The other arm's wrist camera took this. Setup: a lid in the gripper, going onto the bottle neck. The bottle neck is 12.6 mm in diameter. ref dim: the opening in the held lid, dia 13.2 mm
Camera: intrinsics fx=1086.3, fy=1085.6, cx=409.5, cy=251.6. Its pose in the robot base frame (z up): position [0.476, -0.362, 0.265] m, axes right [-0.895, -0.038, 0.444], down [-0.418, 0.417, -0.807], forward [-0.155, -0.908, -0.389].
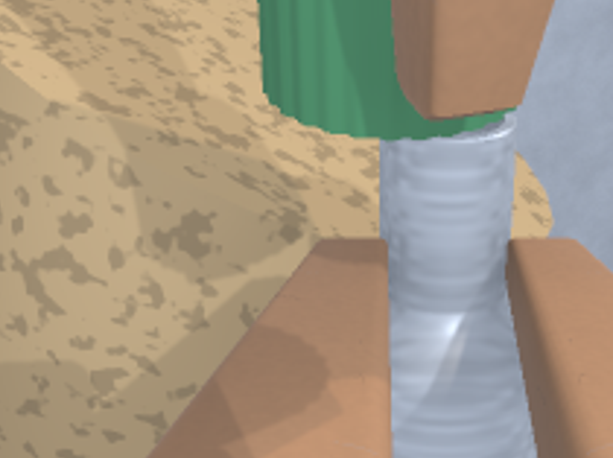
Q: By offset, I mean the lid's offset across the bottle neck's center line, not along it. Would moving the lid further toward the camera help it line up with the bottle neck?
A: No

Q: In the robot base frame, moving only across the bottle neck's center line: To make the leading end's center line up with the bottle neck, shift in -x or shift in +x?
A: -x

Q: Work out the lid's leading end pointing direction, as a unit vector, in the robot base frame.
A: [-0.42, -0.13, -0.90]

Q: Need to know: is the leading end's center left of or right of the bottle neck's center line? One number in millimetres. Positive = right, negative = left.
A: -4.4

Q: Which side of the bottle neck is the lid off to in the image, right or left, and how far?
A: Left, 4.4 mm

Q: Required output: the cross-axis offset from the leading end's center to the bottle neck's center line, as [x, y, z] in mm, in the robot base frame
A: [-3.5, -21.1, 1.9]

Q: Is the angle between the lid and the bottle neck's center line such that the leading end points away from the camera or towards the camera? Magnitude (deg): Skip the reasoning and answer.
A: 7° away

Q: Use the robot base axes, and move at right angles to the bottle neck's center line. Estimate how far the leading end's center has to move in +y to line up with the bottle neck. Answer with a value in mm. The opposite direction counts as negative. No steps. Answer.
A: -21.1
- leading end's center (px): (394, 82)
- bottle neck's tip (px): (448, 117)
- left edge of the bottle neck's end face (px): (380, 116)
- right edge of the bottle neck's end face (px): (517, 118)
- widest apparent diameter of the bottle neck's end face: 137 px
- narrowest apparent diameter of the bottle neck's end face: 43 px
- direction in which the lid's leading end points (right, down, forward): [-0.02, 0.85, 0.53]
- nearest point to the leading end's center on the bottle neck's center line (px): (451, 15)
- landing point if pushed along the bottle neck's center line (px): (393, 205)
